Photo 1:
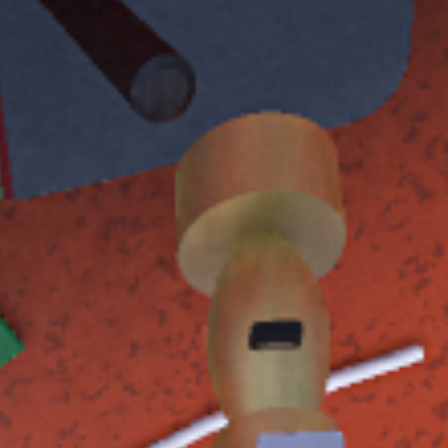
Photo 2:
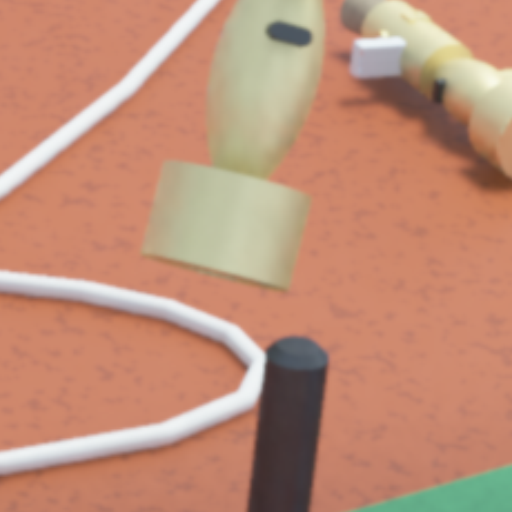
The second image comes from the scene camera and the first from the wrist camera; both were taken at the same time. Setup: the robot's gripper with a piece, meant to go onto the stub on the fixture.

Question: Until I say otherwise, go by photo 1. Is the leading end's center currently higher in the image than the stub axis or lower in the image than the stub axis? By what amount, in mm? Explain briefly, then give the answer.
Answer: Leading end at (254, 172), stub at (166, 92)
Gap along the axis ≈ 3.7 mm
Pushed straight on, it lands at (242, 160)
Its miss has a component of 71.6 px down in the image
Scale that way ≈ 10.19 px/mm
Offset = 71.6 / 10.19 = 7.0 mm
Final answer: Lower, 7.0 mm
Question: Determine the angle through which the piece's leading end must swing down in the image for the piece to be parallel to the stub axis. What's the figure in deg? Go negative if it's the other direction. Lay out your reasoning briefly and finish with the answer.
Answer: Leading end at (254, 172)
30 mm back along its center line: (273, 415)
If it were straight, that would be at (373, 292)
The difference has a component of 143.6 px down in the image
At about 10.79 px/mm, that's 143.6 / 10.79 = 13.3 mm
Its tail end leans asin(13.3 / 30) = 26° that way, so its leading end points up in the image
Final answer: 26
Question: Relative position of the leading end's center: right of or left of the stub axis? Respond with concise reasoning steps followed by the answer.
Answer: Leading end at (254, 172), stub at (166, 92)
Gap along the axis ≈ 3.7 mm
Pushed straight on, it lands at (242, 160)
Its miss has a component of 87.6 px right
Scale that way ≈ 9.51 px/mm
Offset = 87.6 / 9.51 = 9.2 mm
Final answer: Right
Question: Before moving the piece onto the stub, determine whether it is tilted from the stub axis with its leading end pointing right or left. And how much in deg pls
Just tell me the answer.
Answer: Right, 9°
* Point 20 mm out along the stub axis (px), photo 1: (228, 156)
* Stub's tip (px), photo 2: (298, 345)
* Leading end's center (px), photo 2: (213, 274)
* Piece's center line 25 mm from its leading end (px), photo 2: (273, 40)
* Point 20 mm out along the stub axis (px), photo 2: (320, 164)
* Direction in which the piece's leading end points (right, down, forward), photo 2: [-0.25, 0.97, 0.01]
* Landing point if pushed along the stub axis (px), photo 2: (210, 306)
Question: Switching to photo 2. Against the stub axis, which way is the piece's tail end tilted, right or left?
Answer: Right
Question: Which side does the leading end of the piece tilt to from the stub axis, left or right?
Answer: Left
